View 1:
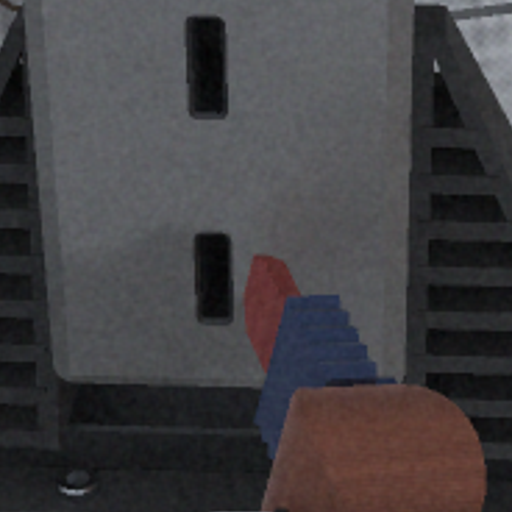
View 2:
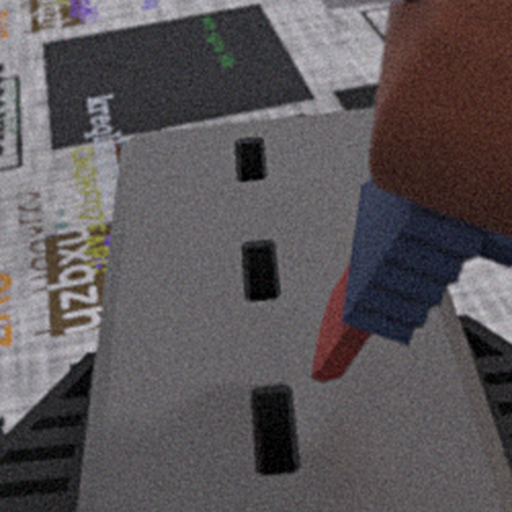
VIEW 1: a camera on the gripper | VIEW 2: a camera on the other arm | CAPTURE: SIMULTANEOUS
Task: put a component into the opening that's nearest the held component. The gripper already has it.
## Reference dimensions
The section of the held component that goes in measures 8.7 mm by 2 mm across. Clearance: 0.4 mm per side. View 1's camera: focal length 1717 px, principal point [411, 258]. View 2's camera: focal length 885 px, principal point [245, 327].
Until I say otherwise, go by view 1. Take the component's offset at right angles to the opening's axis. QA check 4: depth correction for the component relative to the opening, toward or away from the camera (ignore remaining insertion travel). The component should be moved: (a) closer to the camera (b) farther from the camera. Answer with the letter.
b
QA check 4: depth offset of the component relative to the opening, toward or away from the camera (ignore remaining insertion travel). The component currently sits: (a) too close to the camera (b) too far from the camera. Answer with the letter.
a
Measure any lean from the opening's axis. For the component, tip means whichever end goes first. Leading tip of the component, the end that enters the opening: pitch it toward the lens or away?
Away
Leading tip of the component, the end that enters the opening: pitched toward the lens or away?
Toward the lens
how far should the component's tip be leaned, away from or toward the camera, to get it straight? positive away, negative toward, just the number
+6.3°
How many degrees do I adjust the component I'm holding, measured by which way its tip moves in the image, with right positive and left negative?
24.3°
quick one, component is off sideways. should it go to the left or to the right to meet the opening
to the left
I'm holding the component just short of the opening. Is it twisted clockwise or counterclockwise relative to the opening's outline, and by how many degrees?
Clockwise, 12.0 degrees.
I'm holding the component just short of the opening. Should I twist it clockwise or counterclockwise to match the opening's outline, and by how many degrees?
Counterclockwise, 12.0 degrees.
